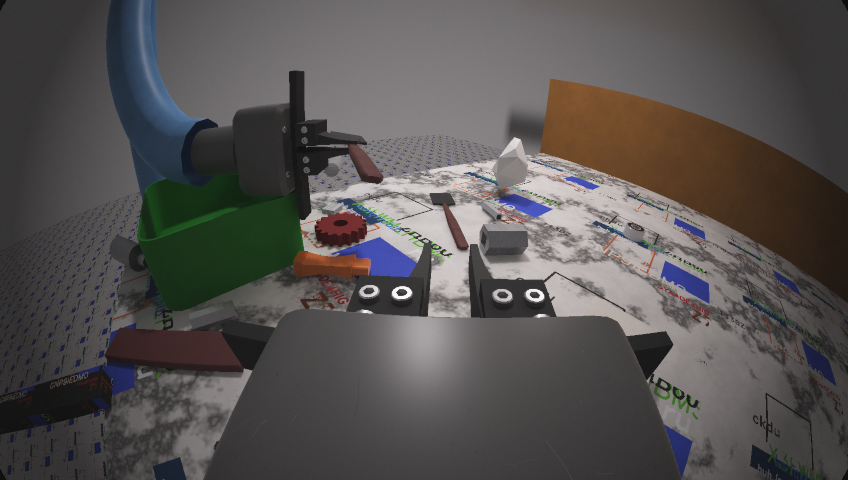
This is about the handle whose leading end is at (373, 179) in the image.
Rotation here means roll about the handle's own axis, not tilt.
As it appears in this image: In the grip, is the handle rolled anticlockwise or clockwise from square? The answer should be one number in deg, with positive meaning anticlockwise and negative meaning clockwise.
-12

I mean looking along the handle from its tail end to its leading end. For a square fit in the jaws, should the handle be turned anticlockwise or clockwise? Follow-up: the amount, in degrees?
Clockwise, 12°
